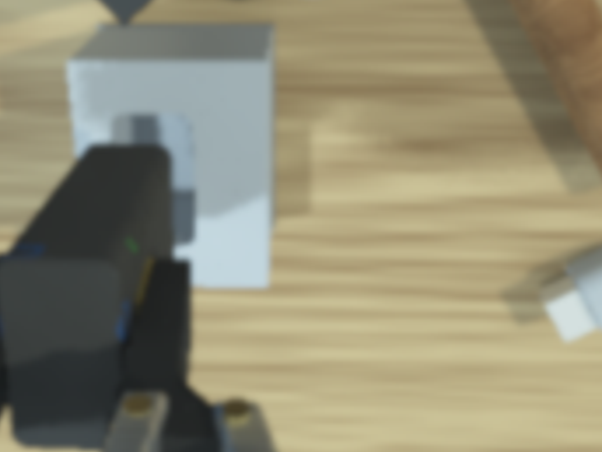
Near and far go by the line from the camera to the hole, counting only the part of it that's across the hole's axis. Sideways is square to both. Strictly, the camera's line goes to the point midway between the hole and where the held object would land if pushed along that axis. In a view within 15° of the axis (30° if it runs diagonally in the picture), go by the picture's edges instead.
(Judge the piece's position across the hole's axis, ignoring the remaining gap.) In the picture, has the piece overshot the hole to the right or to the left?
It has overshot to the left.
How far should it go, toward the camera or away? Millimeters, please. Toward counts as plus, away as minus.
-4.2 mm
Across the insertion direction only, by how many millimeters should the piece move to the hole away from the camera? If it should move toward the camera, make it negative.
+4.2 mm
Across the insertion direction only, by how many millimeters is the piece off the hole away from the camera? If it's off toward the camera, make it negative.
-4.2 mm
